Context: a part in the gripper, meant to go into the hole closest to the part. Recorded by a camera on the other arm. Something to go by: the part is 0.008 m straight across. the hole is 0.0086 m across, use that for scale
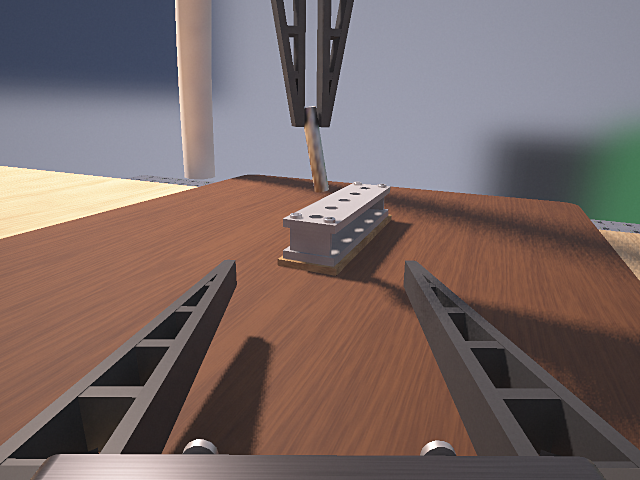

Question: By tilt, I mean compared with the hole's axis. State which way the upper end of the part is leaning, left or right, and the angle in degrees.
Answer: Left, 10 degrees

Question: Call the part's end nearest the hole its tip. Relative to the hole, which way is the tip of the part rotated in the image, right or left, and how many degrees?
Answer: Right, 10 degrees

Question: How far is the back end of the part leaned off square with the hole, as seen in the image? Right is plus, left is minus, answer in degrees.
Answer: -10°

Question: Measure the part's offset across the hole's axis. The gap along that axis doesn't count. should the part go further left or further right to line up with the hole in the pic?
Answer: further left

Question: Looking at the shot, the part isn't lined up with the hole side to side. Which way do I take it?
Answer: Left

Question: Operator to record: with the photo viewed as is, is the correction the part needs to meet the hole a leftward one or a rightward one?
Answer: Leftward
